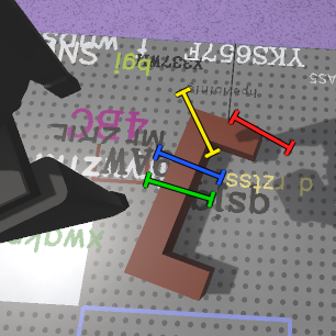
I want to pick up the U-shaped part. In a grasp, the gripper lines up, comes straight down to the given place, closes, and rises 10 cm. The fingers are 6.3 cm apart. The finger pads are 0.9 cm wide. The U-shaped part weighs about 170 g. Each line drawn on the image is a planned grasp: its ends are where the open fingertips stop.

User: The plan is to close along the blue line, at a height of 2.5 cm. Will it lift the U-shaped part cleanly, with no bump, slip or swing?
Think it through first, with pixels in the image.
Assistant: Open fingertips: [157, 152] and [221, 177]
Way in: clear.
The fingers overlap it by 0.8 cm from their tips.
Width at the pads: 2.3 cm
Once gripped, the pads press on it head-on.
Weight: about 170 g
Center of mass: [190, 196], 2.9 cm horizontally from the middle of where it's gripped
The pads can hold that.
Answer: Yes
